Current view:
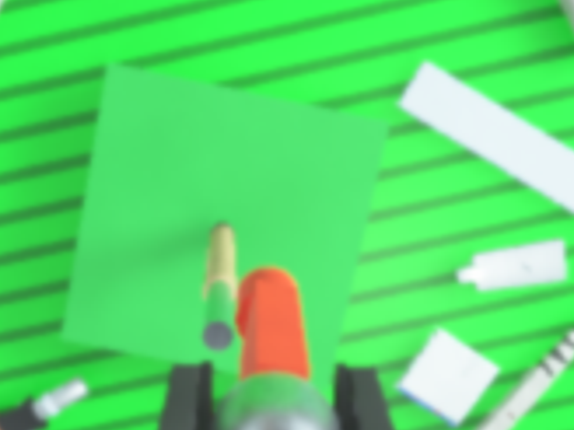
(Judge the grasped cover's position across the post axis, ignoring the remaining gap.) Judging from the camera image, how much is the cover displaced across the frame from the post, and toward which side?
7.8 mm toward the right
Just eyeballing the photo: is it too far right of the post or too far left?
It's too far right.
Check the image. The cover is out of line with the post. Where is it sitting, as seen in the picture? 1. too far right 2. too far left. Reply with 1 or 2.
1
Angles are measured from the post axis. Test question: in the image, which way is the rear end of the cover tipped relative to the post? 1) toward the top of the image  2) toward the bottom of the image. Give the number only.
2
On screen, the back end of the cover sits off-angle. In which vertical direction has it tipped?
Down
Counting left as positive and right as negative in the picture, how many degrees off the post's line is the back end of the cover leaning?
2°
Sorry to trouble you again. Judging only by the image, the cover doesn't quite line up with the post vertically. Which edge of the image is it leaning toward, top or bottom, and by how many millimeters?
Top, 6.8 mm
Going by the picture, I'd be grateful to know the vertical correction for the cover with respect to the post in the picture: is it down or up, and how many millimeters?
Down, 6.8 mm
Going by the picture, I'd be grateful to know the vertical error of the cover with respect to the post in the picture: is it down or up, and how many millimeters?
Up, 6.8 mm
